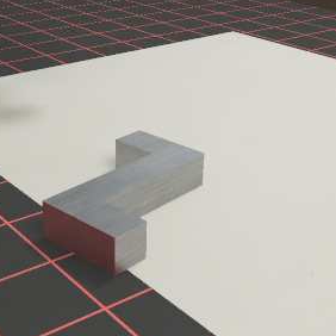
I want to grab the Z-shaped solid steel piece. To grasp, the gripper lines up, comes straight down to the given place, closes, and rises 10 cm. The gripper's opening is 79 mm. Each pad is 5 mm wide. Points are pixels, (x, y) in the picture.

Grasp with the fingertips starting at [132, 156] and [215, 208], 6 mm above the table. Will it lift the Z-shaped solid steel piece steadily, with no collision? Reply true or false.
false
